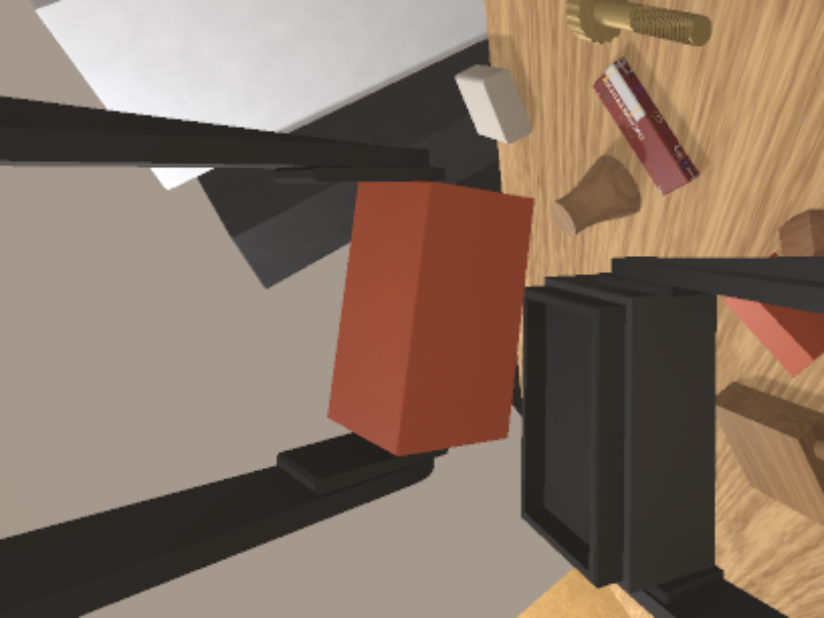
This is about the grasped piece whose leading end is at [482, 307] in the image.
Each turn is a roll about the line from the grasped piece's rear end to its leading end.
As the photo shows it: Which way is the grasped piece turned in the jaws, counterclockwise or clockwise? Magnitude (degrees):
Clockwise, 1 degree
